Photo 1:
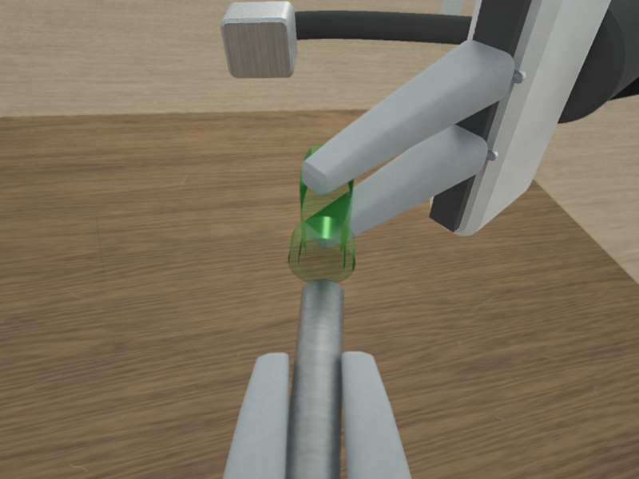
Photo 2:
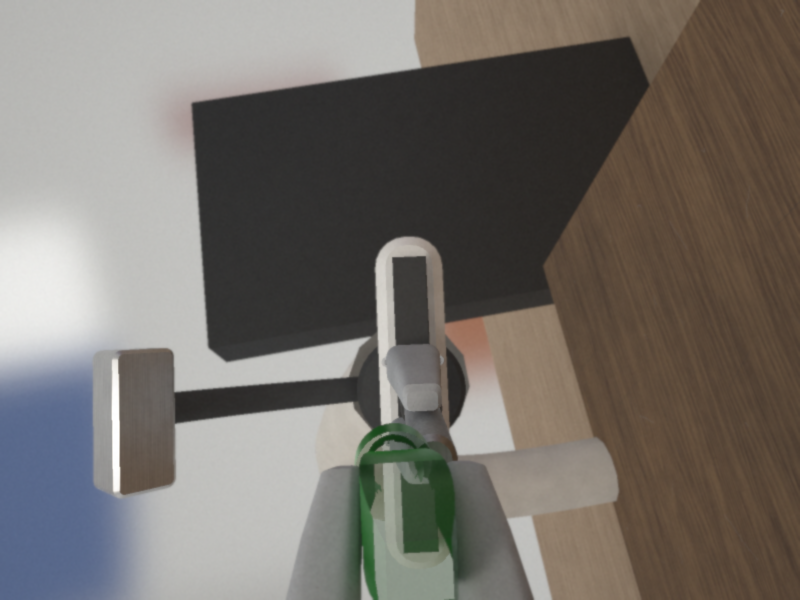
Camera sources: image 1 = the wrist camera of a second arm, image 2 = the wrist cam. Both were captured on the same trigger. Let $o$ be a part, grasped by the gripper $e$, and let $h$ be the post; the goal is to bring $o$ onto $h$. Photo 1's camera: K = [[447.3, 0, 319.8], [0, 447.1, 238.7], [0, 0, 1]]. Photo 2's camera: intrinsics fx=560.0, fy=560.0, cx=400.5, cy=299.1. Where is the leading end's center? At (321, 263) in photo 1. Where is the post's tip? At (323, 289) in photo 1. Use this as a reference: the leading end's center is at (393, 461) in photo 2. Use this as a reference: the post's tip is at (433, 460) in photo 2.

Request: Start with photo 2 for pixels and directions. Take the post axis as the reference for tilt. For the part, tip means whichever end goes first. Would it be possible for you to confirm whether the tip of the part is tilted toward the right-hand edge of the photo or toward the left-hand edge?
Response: It is tilted toward the left-hand edge.
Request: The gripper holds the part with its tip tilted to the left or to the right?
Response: The tip is tilted to the left.
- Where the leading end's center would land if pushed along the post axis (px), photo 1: (321, 267)
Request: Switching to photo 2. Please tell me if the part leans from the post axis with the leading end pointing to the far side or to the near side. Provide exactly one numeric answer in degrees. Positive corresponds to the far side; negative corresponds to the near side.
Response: 0
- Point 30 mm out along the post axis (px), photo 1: (327, 215)
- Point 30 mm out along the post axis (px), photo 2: (444, 507)
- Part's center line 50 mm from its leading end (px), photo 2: (416, 561)
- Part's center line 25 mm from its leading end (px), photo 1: (326, 205)
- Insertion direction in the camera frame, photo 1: [-0.06, 0.72, -0.69]
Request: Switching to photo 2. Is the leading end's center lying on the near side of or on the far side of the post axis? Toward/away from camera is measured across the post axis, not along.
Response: Near side
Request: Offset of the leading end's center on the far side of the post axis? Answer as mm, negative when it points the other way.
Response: -1
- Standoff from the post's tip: 1 mm
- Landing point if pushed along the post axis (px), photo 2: (393, 459)
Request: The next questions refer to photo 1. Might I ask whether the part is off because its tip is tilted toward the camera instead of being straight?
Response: Yes
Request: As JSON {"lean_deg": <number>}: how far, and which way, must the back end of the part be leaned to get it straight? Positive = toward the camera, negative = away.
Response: {"lean_deg": 4}
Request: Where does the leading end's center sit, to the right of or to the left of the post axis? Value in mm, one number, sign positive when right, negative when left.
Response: -1
